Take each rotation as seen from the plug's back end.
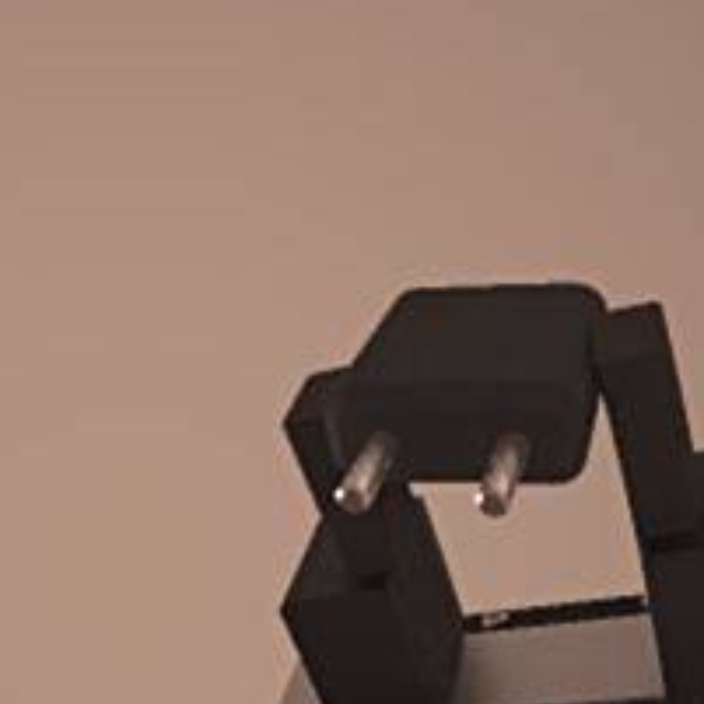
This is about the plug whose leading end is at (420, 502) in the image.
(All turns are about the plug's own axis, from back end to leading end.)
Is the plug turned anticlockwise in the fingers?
Yes
